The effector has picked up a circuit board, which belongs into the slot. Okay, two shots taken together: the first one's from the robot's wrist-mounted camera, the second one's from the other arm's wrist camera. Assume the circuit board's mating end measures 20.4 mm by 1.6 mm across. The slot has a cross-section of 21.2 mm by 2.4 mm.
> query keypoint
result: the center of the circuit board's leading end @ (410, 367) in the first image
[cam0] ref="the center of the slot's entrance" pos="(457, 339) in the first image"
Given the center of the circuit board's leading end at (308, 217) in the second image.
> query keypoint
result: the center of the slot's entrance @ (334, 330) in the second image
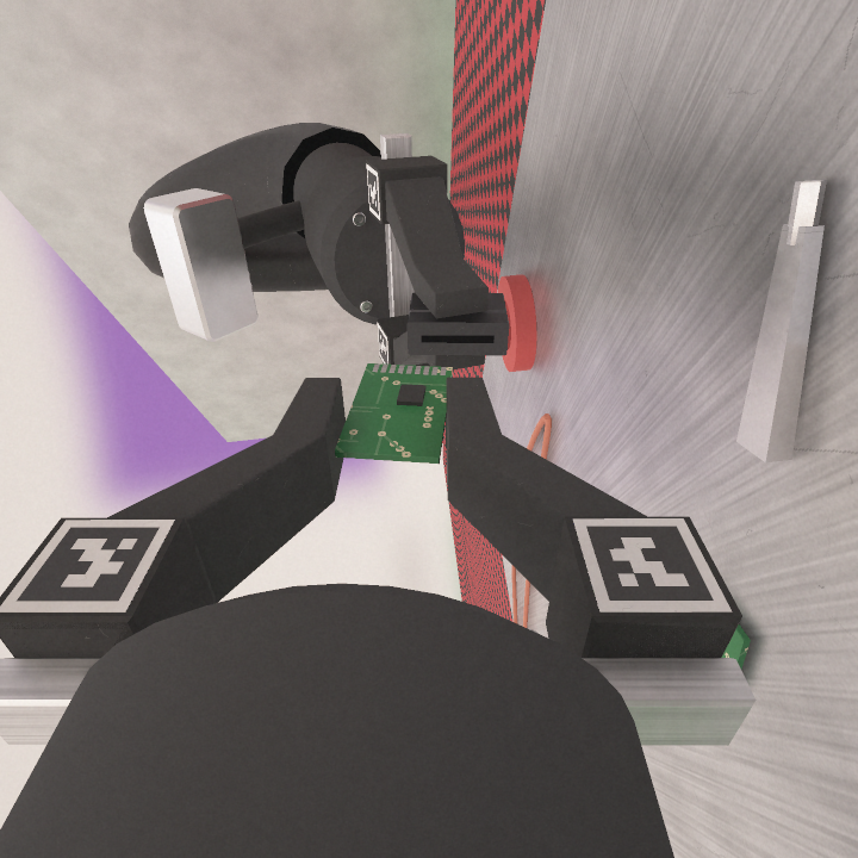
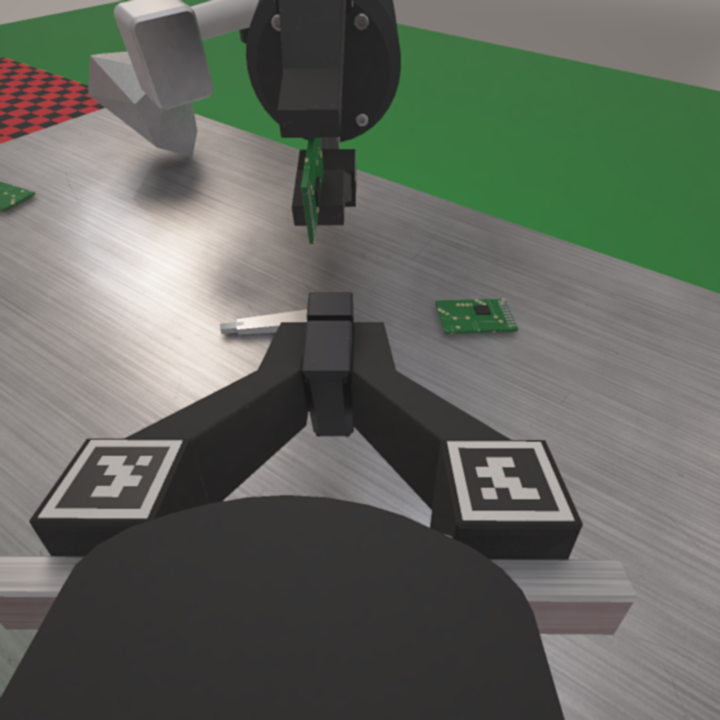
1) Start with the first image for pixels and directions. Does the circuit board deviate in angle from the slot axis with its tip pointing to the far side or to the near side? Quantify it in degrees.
2° to the near side
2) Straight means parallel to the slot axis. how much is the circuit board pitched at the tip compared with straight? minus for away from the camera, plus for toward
+2°
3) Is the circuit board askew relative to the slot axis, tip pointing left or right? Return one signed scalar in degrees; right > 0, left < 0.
4
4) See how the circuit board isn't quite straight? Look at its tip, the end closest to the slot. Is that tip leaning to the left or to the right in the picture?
Right
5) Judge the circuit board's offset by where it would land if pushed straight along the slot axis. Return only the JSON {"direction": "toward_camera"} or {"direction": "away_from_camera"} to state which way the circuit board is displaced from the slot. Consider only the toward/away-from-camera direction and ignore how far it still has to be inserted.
{"direction": "toward_camera"}
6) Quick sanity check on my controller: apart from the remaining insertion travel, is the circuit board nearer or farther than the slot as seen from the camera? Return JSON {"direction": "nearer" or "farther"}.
{"direction": "nearer"}
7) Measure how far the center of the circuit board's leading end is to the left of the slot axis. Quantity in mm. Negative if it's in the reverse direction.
12
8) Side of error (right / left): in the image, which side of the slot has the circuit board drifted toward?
Left
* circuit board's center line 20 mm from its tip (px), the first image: (397, 417)
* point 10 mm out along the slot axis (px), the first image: (457, 355)
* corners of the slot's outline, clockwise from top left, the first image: (421, 335), (494, 335), (494, 343), (421, 342)
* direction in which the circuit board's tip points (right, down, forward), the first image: [0.11, -0.61, 0.79]
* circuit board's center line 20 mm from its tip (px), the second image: (314, 170)
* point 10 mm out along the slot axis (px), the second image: (335, 302)
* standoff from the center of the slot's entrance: 31 mm
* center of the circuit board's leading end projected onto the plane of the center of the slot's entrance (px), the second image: (299, 300)
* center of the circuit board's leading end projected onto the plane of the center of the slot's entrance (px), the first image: (416, 314)
